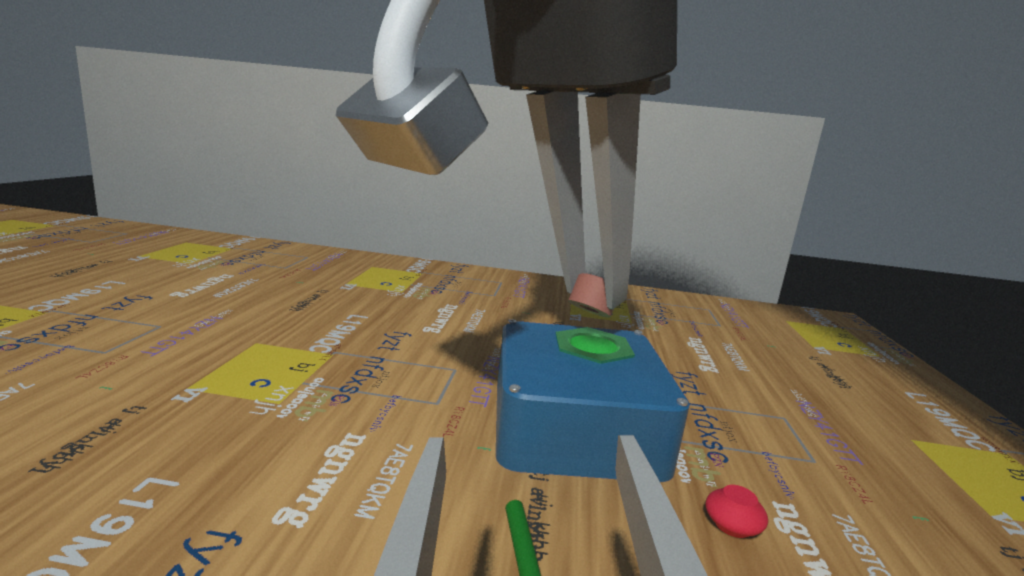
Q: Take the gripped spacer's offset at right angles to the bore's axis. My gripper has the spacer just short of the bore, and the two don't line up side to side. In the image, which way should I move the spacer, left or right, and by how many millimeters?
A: Right, 5 mm

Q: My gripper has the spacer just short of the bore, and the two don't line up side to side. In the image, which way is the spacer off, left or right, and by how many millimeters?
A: Left, 5 mm

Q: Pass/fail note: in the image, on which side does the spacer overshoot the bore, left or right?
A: Left

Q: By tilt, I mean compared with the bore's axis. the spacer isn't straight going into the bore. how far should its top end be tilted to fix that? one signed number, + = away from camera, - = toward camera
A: -27°

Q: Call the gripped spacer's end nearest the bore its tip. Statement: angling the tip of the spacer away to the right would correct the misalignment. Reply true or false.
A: true

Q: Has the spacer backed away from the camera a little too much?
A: Yes

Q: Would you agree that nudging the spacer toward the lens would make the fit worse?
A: No

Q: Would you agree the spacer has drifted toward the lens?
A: No
